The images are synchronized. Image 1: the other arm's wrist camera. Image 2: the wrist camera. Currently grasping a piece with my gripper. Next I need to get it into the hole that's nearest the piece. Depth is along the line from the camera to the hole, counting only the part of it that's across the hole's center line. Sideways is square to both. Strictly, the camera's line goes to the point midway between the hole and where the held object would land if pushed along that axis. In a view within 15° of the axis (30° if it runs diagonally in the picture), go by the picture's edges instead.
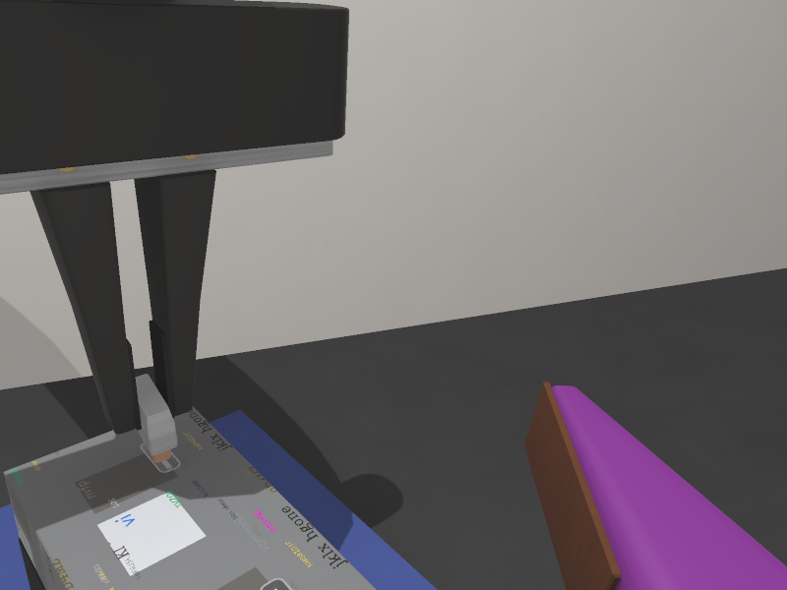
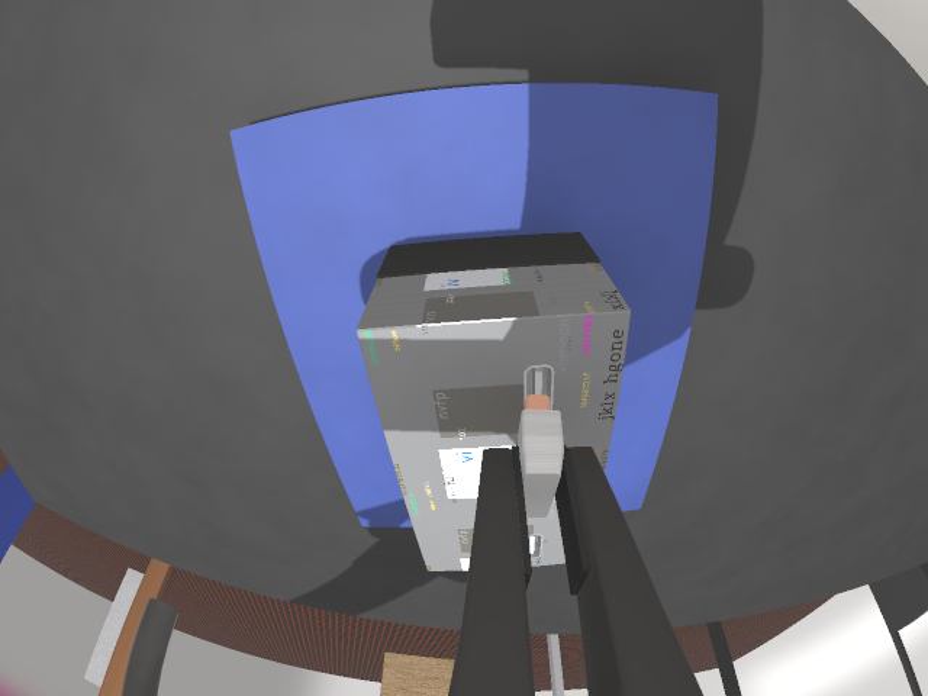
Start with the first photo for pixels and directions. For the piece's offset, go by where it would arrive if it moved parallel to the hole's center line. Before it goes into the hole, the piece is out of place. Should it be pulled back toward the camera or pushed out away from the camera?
Pushed out
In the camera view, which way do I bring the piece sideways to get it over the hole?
To the right
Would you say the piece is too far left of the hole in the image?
Yes
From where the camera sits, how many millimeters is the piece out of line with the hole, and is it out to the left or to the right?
1.4 mm, to the left
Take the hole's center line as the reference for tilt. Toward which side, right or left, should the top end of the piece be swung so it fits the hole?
right
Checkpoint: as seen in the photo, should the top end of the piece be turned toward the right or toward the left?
right
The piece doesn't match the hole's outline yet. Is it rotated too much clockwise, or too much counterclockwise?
It's rotated too much clockwise.
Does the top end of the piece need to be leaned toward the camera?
No
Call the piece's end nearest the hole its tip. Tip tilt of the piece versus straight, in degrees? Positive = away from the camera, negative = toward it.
+8.1°
